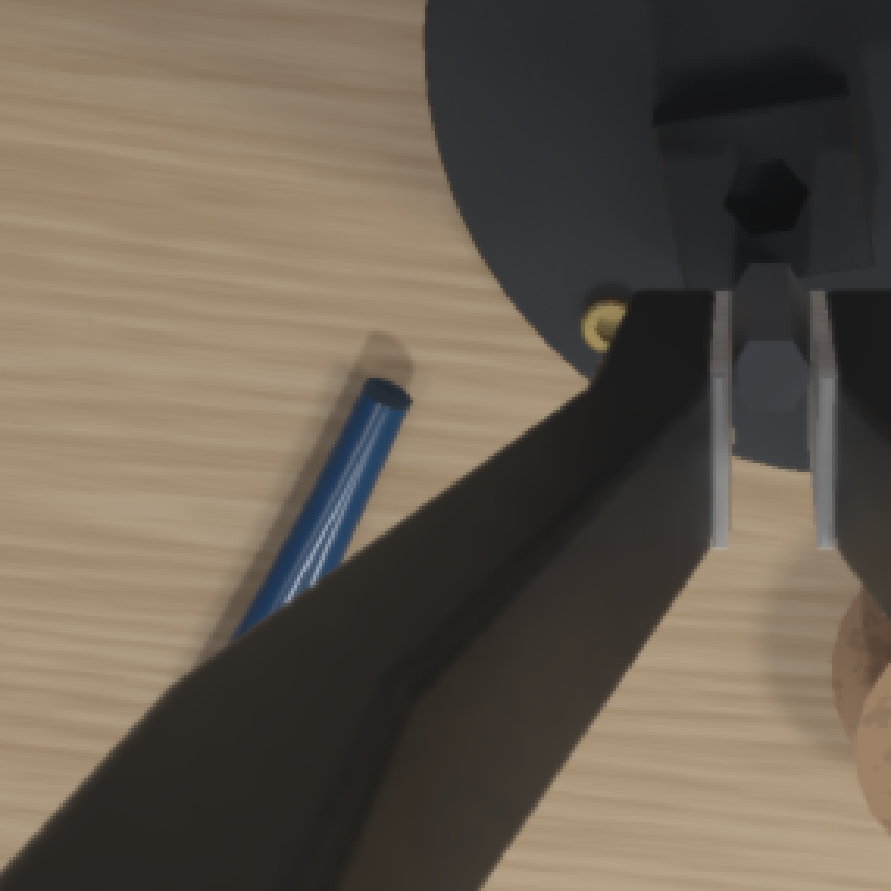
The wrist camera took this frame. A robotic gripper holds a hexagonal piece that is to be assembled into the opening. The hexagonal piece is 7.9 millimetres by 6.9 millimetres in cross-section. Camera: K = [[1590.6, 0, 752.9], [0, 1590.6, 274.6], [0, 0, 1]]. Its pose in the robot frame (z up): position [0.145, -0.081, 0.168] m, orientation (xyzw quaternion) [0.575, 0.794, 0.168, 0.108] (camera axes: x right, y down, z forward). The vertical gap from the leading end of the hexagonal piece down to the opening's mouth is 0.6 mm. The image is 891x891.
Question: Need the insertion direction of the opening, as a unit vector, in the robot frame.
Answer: [0.00, 0.00, -1.00]
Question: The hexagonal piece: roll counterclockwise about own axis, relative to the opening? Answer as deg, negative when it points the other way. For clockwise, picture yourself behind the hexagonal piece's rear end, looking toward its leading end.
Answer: -10
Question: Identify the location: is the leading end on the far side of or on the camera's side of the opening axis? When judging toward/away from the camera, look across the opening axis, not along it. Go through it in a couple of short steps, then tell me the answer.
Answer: Leading end at (768, 293), opening at (766, 198)
Gap along the axis ≈ 0.6 mm
Pushed straight in, it lands at (768, 291)
Its miss has a component of 92.8 px away from the camera
Scale that way ≈ 8.75 px/mm
Offset = 92.8 / 8.75 = 10.6 mm
Answer: Far side
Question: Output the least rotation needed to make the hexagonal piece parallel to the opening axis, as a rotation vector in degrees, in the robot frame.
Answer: [-3, 6, 0]
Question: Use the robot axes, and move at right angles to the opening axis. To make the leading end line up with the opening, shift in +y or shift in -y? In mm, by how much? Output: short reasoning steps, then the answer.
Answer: Move right ≈ 0.5 mm, along [-0.39, 0.92, 0.00]
Move away from the camera ≈ -10.6 mm, along [0.92, 0.39, 0.00]
y: 0.5 × 0.92 + -10.6 × 0.39 = -3.7 mm
Answer: 3.7 mm -y
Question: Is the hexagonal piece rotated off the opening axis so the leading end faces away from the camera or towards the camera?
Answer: Away
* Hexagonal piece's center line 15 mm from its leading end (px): (770, 338)
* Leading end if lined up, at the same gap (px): (766, 200)
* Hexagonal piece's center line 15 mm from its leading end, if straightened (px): (773, 354)
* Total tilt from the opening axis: 7 degrees
